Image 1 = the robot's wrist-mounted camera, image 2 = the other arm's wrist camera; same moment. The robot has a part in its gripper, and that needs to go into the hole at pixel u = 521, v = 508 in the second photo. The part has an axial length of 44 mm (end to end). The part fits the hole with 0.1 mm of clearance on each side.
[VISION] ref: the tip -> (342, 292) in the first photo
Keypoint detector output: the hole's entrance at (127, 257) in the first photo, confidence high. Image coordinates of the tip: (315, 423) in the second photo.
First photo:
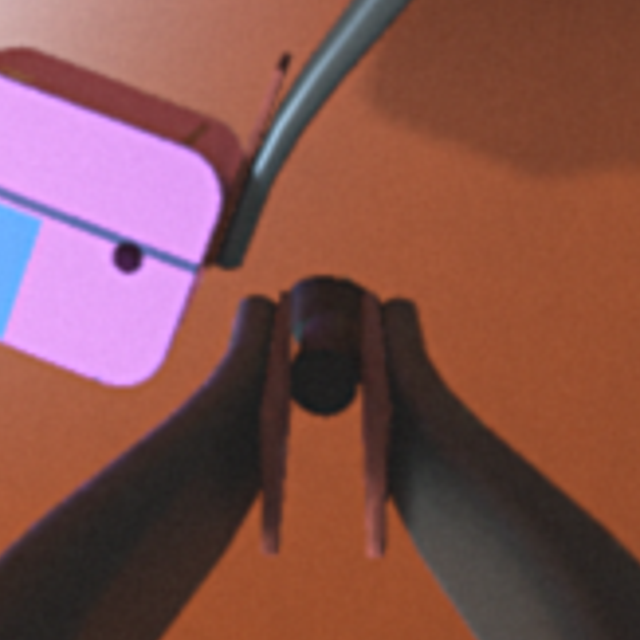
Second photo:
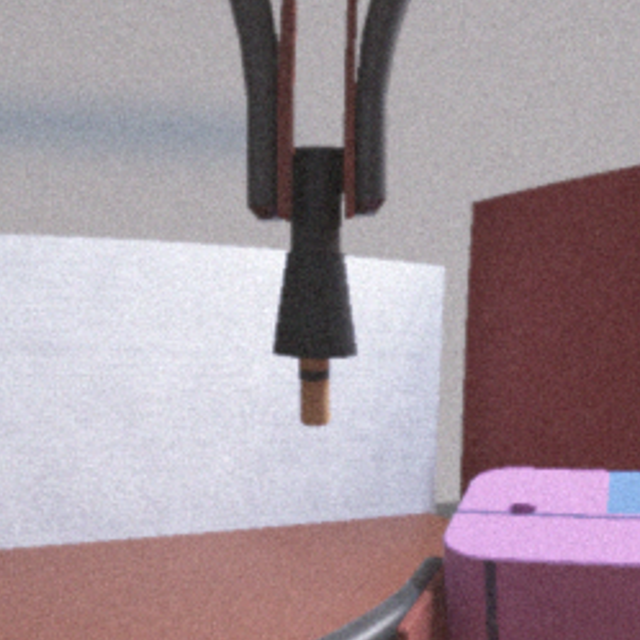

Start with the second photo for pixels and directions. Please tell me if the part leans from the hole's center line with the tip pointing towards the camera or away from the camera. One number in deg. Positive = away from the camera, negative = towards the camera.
0
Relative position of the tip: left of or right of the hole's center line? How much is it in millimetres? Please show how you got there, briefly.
Tip at (315, 423), hole at (521, 508)
Gap along the axis ≈ 18.1 mm
Pushed straight in, it lands at (324, 524)
Its miss has a component of 197.9 px left
Scale that way ≈ 5.71 px/mm
Offset = 197.9 / 5.71 = 34.7 mm
Final answer: left, 34.7 mm
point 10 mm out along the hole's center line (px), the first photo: (116, 270)
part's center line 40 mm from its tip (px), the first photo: (326, 372)
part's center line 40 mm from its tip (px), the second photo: (317, 175)
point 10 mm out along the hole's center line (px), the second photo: (520, 455)
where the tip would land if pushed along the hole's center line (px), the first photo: (341, 266)
